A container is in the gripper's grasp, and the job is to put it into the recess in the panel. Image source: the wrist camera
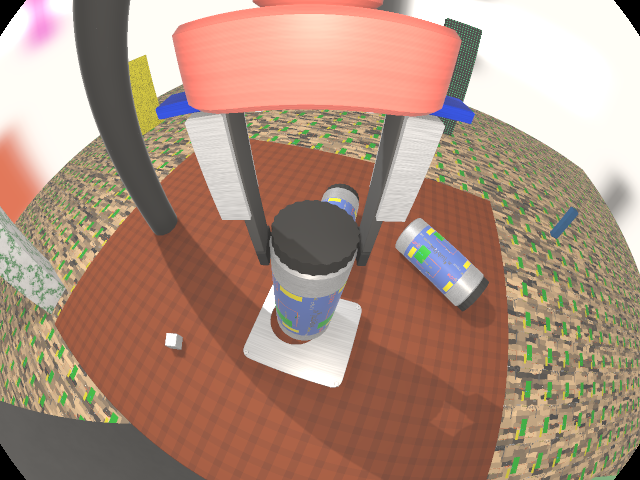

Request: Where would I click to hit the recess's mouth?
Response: (296, 319)
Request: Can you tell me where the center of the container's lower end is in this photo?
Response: (303, 315)
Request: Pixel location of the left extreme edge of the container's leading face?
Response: (278, 318)
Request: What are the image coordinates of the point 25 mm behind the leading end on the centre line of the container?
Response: (304, 306)
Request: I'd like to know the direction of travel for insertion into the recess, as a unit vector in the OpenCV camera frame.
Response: [-0.03, 0.61, 0.79]
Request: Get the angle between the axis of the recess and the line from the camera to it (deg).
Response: 19°
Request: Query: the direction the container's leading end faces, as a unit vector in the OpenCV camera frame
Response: [-0.11, 0.66, 0.75]
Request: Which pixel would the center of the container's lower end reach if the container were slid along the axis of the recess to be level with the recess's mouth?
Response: (304, 319)
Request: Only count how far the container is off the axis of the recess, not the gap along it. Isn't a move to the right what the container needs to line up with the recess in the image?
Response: No
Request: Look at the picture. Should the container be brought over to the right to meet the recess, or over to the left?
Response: left
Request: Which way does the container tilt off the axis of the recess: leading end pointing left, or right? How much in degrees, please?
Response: Left, 5°
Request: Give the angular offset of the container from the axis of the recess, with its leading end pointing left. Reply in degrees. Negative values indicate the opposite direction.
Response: +5
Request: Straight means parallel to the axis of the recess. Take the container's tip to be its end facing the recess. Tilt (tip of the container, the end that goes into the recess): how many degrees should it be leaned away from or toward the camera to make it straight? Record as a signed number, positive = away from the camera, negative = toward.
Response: 3°
